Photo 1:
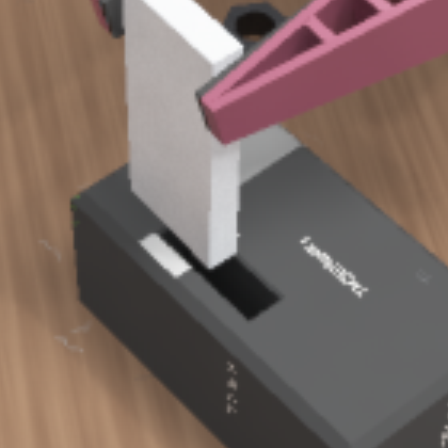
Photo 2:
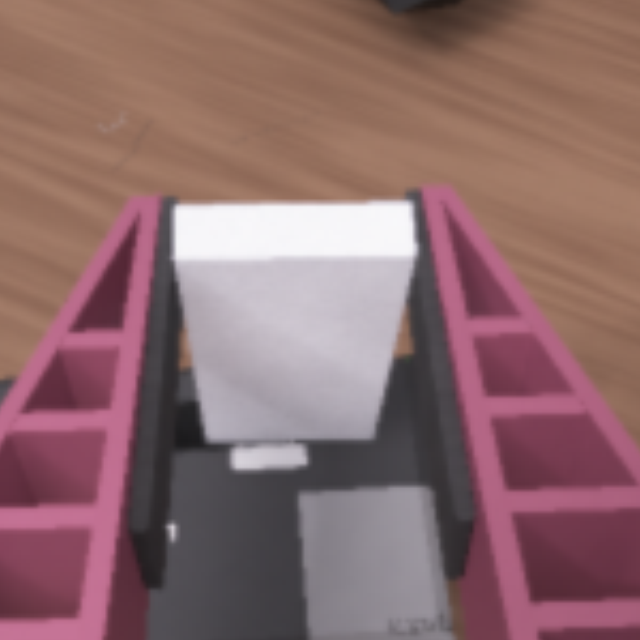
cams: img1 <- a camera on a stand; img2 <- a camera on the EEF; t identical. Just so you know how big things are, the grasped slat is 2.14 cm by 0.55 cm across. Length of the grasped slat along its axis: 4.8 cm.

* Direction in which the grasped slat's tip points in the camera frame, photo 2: [-0.02, 0.50, 0.86]
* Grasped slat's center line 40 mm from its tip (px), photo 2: (293, 271)
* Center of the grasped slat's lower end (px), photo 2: (289, 420)
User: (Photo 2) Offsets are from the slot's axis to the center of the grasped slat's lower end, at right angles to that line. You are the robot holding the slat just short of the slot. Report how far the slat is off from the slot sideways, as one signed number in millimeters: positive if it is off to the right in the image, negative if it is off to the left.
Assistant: +10 mm
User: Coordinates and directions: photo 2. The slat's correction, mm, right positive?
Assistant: -10 mm
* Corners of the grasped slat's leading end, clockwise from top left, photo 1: (130, 189), (157, 174), (236, 253), (209, 269)
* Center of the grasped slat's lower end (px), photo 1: (182, 221)
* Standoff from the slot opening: 1 mm
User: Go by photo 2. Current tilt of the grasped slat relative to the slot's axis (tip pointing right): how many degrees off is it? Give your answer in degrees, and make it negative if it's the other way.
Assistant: 0.0
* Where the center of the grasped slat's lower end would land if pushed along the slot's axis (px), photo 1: (182, 225)
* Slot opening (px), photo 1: (218, 265)
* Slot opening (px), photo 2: (212, 422)
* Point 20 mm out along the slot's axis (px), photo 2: (202, 360)
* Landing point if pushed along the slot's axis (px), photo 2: (289, 424)
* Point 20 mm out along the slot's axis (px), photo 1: (220, 185)
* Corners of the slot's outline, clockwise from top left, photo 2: (126, 404), (296, 393), (300, 441), (125, 452)
